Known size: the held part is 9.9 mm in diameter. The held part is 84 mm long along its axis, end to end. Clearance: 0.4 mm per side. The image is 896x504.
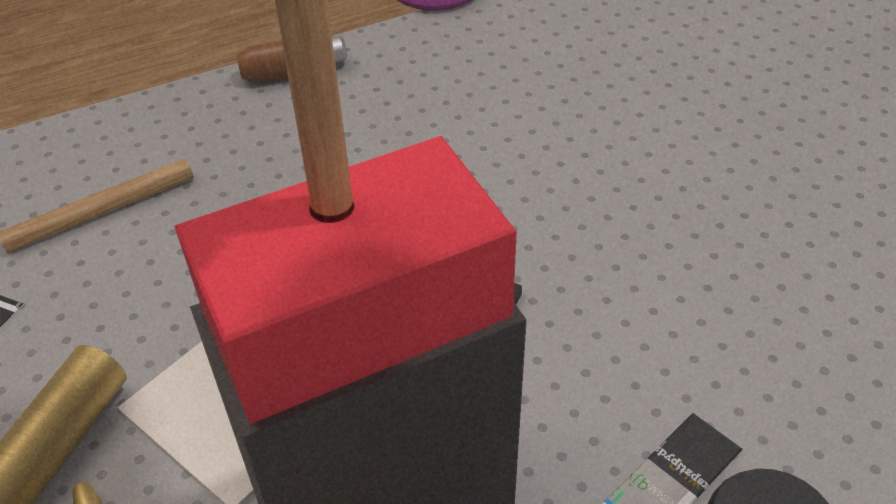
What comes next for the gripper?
It's lined up and straight, so guide it straight in.

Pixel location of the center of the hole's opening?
(331, 207)

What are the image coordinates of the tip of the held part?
(331, 201)

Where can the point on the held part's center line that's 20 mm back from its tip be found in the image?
(321, 133)

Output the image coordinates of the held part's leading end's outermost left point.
(310, 204)

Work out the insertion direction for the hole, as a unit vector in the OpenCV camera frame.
[0.02, 0.69, 0.73]

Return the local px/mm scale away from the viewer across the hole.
2.9

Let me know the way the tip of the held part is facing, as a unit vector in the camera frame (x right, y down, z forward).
[0.02, 0.69, 0.72]

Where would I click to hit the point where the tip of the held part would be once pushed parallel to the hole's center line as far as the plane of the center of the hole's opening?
(332, 206)

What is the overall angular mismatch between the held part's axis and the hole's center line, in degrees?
0.2°
